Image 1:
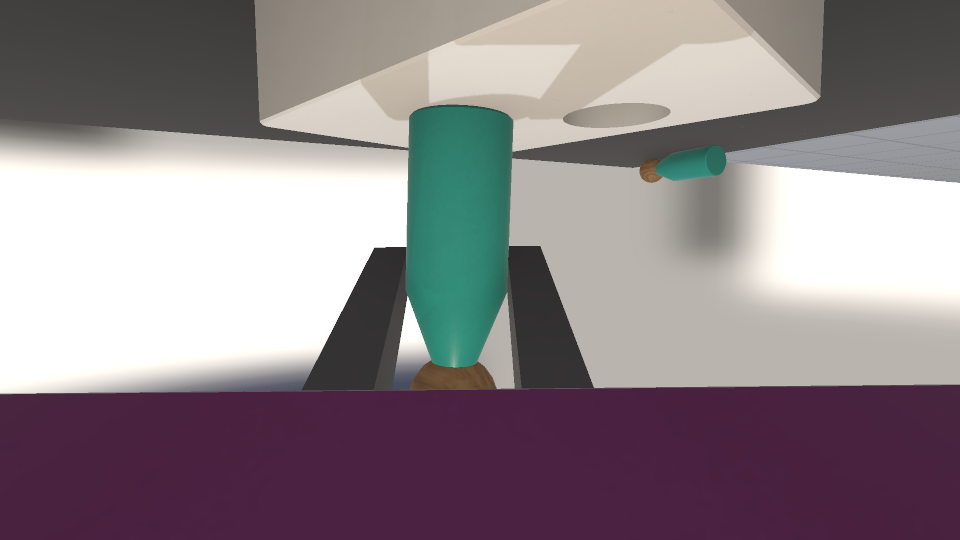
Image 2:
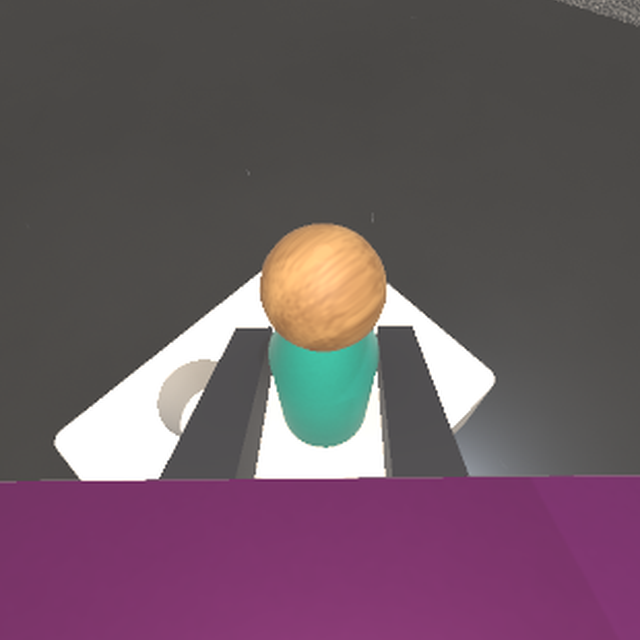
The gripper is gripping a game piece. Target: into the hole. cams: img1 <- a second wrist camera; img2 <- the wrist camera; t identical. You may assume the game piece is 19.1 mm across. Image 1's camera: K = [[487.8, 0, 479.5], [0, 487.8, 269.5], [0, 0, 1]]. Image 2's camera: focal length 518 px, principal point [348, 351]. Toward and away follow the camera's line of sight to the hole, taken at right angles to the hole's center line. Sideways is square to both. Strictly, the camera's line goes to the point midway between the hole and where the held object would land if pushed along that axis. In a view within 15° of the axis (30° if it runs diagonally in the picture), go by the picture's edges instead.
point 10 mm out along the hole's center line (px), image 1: [614, 170]

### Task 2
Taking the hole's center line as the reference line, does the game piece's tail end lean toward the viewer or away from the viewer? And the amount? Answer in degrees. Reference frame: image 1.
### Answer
0 degrees

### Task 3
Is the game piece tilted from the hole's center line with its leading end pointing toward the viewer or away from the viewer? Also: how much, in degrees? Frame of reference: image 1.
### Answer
0 degrees
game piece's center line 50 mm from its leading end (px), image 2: [323, 299]

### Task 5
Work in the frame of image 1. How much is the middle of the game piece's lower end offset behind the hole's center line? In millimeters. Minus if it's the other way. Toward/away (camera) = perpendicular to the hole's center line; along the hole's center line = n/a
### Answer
-6

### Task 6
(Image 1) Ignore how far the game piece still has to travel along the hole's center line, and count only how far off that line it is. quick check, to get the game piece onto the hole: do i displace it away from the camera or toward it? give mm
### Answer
away from the camera, 6 mm
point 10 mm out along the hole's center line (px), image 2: [187, 383]
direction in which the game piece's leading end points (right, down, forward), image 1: [0.03, -1.00, -0.07]
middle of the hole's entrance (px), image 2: [199, 398]

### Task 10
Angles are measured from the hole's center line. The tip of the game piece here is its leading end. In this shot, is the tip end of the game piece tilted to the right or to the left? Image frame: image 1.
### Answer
It's tilted to the right.

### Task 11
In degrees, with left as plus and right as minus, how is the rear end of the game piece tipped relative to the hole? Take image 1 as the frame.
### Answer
+2°
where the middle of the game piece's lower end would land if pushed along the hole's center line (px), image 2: [324, 407]
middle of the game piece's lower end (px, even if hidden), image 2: [324, 406]
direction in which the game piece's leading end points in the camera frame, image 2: [-0.04, 0.40, 0.92]
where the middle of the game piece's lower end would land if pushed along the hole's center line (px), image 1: [461, 114]
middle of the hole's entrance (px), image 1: [615, 116]
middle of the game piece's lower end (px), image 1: [461, 117]

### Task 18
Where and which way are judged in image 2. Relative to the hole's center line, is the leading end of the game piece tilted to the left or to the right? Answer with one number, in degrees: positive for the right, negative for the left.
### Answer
-2

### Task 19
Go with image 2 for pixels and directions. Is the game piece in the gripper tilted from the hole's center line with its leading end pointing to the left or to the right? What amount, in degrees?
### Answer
left, 2 degrees
